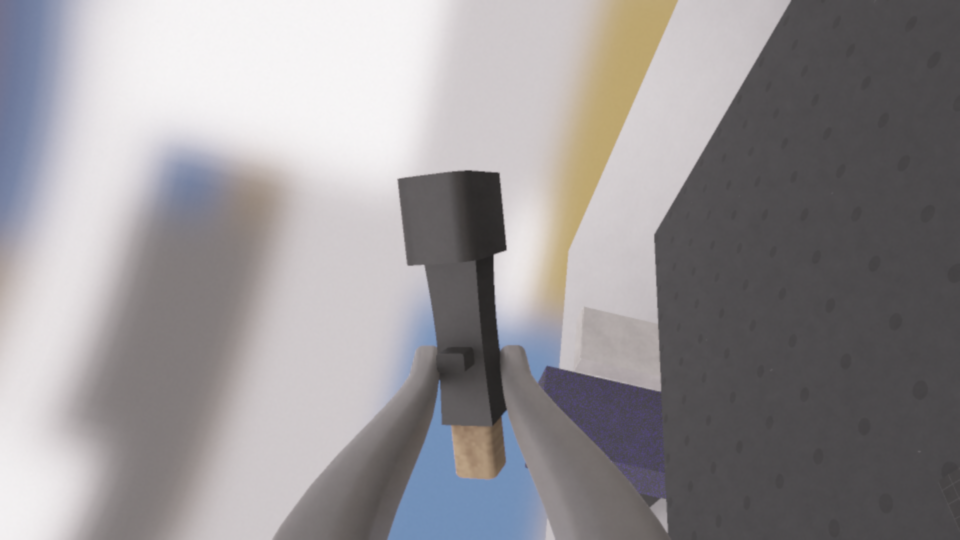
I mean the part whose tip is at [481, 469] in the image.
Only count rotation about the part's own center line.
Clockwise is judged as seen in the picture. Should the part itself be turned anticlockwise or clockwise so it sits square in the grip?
anticlockwise
